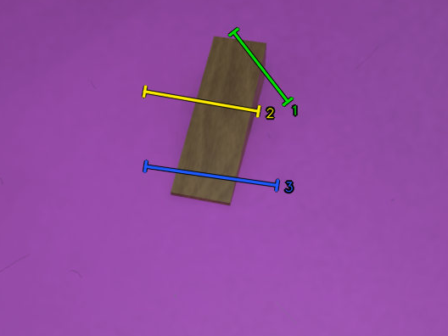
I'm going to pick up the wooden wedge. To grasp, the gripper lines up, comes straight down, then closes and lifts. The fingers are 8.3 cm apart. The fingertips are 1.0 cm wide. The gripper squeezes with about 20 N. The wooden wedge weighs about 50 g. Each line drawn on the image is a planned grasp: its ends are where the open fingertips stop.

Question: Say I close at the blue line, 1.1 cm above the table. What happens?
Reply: The fingers miss it, and close on air.
